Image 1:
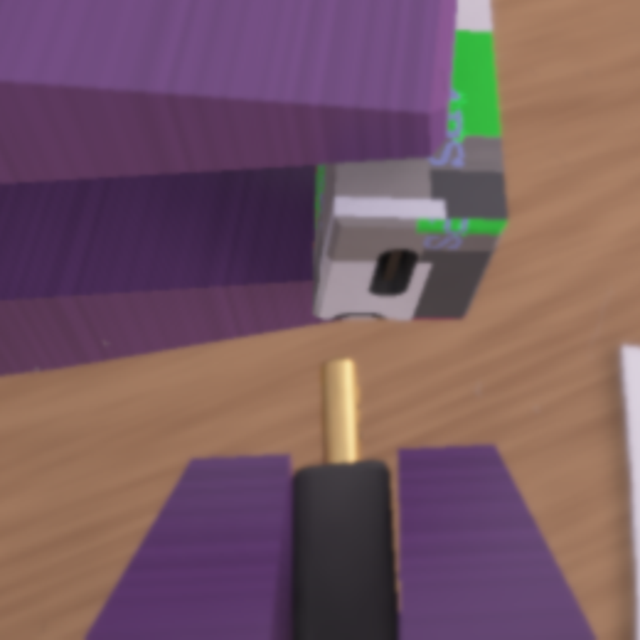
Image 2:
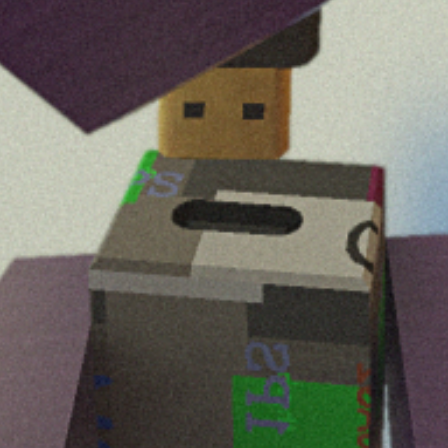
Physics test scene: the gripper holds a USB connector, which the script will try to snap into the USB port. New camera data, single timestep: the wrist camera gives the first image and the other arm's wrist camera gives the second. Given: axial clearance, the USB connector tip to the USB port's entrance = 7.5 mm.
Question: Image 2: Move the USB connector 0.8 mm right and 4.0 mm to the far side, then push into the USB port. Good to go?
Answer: Not yet. Swing the USB connector's rear end 2° left and 3° to the near side, pivoting on its tip. Roll it 8° clockwise, as seen from its rear end. Then make that move, and slide it straight in.
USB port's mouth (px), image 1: (393, 273)
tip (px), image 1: (339, 376)
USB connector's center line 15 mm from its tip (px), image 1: (348, 622)
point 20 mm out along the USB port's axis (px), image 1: (398, 574)
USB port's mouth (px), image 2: (237, 217)
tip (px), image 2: (223, 150)
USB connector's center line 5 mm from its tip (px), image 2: (225, 74)
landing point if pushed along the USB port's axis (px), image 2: (225, 258)
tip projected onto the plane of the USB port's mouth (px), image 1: (340, 273)
